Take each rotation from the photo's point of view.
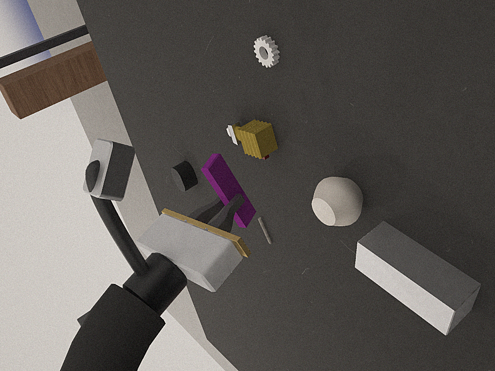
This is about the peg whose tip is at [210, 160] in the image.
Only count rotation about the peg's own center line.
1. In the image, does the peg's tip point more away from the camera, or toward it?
Toward
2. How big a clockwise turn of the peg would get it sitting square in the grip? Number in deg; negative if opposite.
+11.5
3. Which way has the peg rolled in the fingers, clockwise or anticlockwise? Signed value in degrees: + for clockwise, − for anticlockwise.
-11.5
